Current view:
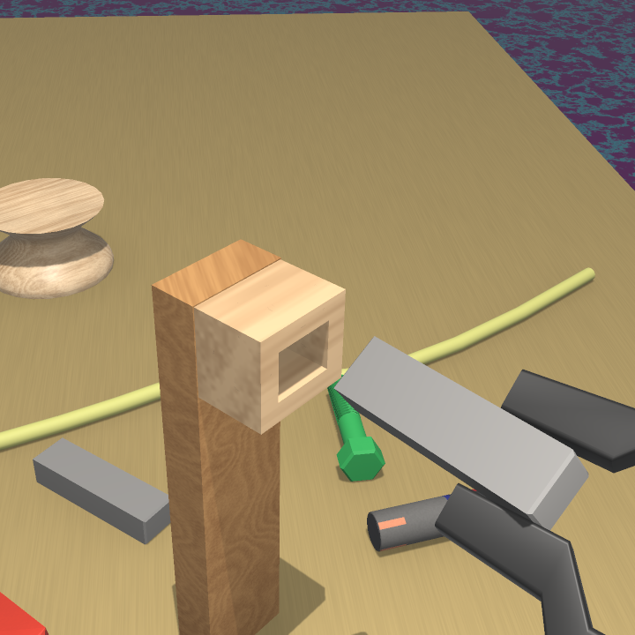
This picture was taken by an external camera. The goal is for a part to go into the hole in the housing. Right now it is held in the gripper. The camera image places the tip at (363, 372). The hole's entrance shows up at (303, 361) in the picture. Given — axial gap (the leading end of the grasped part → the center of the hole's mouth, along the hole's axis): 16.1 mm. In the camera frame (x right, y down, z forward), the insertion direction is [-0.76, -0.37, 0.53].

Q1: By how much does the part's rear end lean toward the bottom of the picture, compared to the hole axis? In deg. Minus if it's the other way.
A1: +3.7

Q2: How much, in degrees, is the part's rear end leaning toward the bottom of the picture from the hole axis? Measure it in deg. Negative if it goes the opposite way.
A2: +3.7

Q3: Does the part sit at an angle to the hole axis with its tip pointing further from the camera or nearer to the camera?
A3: Further

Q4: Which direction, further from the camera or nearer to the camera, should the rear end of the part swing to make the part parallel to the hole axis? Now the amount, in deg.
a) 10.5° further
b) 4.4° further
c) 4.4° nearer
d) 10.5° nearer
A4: a

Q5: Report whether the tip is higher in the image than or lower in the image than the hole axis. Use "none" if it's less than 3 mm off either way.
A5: Higher

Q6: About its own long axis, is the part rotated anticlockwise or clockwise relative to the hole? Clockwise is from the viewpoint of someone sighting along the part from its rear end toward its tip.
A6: Anticlockwise

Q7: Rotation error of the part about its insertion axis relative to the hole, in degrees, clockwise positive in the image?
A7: -34.9

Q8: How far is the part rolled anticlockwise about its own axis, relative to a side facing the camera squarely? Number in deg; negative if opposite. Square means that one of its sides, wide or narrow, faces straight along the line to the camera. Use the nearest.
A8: -10.1

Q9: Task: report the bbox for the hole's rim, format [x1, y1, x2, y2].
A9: [278, 320, 328, 402]

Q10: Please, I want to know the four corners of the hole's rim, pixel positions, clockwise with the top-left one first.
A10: (278, 352), (328, 320), (327, 369), (278, 402)

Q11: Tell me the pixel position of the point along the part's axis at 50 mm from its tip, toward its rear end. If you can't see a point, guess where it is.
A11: (531, 476)

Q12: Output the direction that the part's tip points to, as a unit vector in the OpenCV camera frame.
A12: [-0.64, -0.37, 0.67]

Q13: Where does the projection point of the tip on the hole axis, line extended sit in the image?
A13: (356, 388)

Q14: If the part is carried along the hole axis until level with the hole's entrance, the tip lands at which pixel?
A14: (310, 346)
